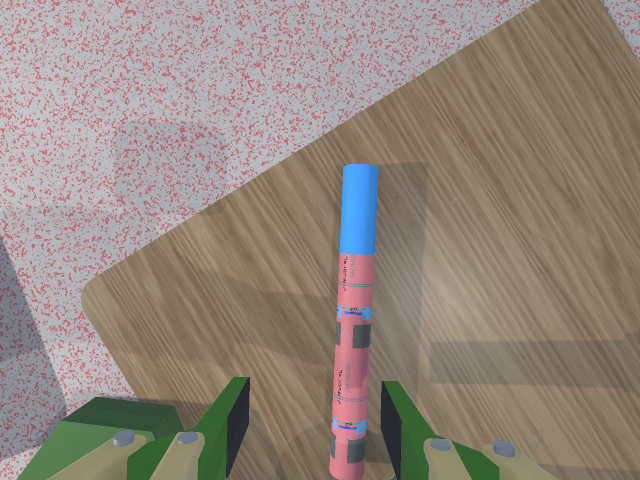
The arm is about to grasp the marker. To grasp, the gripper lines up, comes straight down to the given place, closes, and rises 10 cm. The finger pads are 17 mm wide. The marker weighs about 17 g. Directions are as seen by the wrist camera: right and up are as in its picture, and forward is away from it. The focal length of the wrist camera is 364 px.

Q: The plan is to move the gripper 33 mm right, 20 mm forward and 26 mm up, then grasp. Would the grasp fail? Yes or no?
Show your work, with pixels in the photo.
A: Open fingertips: [336, 318] and [451, 321]
Their height above the table: 24 mm
Way in: clear.
Between the pads: nothing. They close 8 mm short of it.
Answer: Yes

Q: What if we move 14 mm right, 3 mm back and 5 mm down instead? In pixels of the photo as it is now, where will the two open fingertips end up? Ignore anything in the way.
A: [287, 418] and [421, 421]

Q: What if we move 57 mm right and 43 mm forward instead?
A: [384, 361] and [483, 364]

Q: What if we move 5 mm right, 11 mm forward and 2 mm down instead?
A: [267, 392] and [388, 395]

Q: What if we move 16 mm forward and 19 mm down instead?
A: [257, 428] and [374, 431]

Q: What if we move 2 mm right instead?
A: [254, 400] and [385, 404]

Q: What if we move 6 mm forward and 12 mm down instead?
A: [252, 426] and [378, 429]

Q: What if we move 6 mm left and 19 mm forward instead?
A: [243, 380] and [357, 383]
